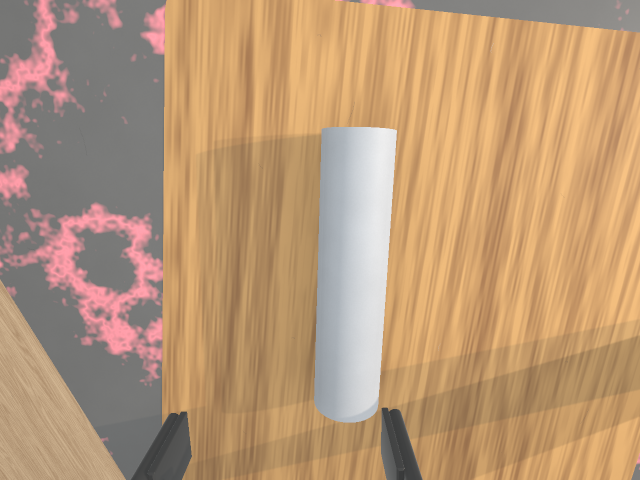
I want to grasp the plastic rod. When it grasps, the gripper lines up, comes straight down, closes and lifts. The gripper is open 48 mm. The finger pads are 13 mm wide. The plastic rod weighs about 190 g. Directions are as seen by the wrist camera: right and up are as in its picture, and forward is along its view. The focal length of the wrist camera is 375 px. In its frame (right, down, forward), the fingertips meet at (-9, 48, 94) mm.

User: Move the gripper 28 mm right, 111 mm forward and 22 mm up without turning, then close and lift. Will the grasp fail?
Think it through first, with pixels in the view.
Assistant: Open fingertips: (311, 289) and (399, 287)
Their height above the table: 37 mm
Way in: clear.
The fingers overlap it by 3 mm from their tips.
They meet a corner or a slope.
That's too steep for friction to hold.
Answer: Yes
